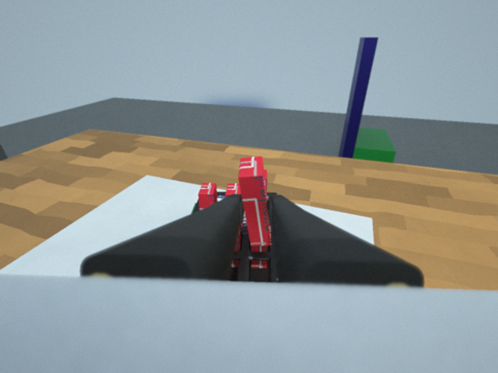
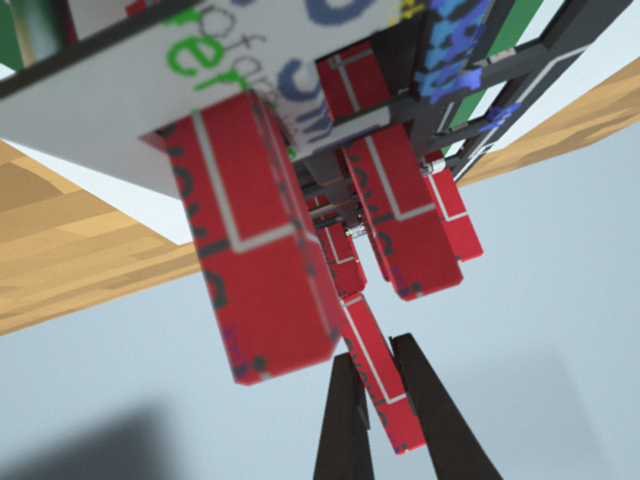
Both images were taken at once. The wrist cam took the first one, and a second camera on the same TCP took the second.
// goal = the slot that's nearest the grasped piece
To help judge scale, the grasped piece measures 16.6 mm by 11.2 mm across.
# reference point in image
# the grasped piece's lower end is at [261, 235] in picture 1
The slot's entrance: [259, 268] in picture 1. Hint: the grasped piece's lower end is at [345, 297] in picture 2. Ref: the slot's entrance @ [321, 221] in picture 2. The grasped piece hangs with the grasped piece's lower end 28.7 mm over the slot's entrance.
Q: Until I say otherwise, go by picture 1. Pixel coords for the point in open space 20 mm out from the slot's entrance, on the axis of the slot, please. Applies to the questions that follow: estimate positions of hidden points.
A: [259, 245]

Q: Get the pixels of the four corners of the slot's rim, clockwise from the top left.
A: [249, 257], [268, 258], [269, 280], [248, 280]

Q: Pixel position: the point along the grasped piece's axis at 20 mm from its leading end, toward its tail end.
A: [257, 210]

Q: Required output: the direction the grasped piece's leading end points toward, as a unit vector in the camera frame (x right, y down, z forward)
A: [0.13, 0.80, 0.59]

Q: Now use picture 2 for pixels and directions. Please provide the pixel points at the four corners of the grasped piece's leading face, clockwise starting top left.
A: [330, 302], [355, 290], [359, 292], [337, 303]

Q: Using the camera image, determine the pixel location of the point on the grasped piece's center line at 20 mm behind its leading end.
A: [371, 351]

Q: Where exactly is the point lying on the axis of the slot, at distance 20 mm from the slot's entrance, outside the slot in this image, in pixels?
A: [339, 273]

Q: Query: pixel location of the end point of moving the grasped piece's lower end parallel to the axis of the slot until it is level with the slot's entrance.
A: [319, 222]

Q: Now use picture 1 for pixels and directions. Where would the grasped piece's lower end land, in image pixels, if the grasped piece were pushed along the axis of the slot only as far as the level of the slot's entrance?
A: [260, 270]

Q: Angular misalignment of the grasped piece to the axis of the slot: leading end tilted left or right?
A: Right

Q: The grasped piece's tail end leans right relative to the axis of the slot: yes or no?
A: No

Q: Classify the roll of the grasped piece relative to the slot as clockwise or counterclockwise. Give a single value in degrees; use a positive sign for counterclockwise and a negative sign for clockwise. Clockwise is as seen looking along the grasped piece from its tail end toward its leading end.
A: 0

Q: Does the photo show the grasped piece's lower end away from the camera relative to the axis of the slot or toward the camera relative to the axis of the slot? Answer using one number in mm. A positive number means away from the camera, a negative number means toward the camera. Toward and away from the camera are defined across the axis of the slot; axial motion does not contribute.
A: -1.0

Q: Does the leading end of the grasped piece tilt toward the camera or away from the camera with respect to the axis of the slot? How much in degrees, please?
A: 7° away

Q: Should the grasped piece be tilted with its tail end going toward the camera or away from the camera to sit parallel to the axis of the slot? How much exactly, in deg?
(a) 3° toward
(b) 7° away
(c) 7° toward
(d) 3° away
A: b
